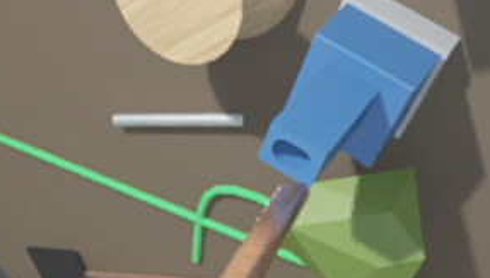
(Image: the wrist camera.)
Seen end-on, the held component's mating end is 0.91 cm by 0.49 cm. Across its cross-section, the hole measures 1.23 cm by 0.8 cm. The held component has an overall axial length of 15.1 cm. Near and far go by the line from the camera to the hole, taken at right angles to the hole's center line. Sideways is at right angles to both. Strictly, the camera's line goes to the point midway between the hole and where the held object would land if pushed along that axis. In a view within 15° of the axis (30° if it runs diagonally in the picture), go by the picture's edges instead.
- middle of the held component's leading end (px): (296, 187)
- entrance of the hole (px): (291, 156)
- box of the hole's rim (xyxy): [271, 139, 310, 172]
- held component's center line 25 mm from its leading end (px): (274, 224)
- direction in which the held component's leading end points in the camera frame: [0.33, -0.49, 0.81]
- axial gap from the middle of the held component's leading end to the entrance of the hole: 10 mm
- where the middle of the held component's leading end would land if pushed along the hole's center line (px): (312, 168)

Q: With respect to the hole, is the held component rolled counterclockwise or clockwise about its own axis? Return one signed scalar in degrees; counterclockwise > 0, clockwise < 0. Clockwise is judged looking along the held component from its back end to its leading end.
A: 34

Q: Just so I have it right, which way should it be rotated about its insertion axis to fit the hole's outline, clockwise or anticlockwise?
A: Clockwise

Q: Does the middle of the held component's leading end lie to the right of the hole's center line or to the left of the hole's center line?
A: right

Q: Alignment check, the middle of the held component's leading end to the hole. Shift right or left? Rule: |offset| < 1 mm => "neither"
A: left

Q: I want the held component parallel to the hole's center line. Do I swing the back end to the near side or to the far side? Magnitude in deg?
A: far side, 19 degrees

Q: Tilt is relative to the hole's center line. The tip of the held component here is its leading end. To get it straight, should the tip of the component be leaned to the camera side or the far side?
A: Lean it 19° to the camera side.
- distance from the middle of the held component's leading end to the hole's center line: 7 mm
